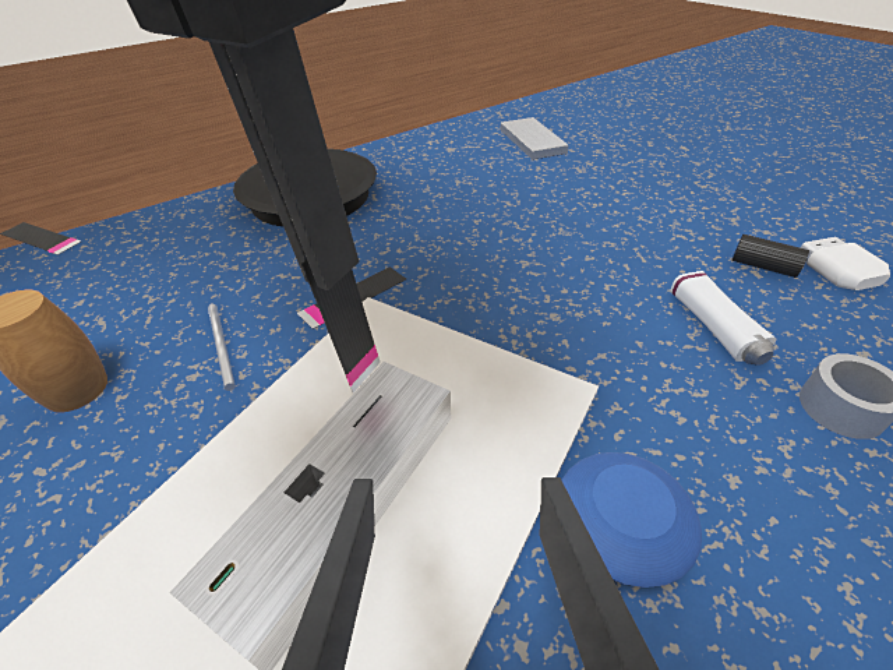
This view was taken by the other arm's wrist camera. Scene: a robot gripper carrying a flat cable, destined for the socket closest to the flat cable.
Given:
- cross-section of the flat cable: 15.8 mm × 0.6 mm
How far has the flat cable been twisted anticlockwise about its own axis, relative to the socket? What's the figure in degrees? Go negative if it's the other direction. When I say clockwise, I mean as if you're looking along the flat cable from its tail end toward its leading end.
-2.5

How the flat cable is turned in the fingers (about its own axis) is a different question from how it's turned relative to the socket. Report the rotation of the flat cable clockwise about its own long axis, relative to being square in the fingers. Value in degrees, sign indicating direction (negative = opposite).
0.0

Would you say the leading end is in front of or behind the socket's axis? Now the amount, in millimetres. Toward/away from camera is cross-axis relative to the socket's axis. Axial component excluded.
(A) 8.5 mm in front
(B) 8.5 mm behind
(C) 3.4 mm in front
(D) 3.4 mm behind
B

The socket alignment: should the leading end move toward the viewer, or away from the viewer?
Toward

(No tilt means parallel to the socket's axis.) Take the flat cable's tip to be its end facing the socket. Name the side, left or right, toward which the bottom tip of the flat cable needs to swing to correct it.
left

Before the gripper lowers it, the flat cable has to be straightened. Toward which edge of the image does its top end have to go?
Right

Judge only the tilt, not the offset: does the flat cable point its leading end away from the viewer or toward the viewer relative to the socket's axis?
Away

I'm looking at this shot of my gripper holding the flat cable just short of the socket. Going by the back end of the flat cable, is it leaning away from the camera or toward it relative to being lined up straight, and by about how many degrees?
Toward the camera, 3.2°

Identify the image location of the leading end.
(366, 377)

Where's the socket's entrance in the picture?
(367, 410)

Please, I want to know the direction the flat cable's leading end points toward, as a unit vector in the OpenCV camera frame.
[0.10, 0.67, 0.74]

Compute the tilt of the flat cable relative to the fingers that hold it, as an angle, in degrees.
0.0°

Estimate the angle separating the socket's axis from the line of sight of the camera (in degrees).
38.7°

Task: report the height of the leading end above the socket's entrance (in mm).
8.2 mm
